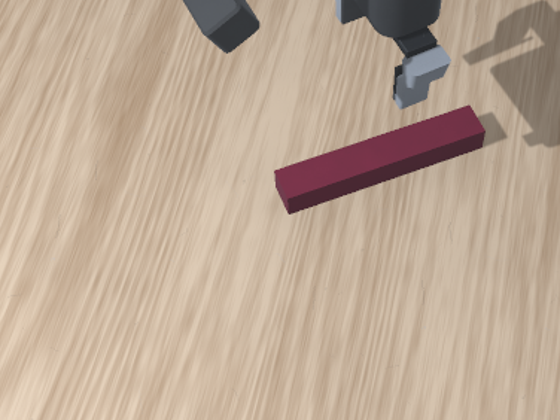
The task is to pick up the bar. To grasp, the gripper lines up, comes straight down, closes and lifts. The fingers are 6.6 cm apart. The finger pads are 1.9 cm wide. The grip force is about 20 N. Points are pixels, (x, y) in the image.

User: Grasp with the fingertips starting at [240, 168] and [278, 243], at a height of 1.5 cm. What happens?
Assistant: The fingers miss it, and close on air.
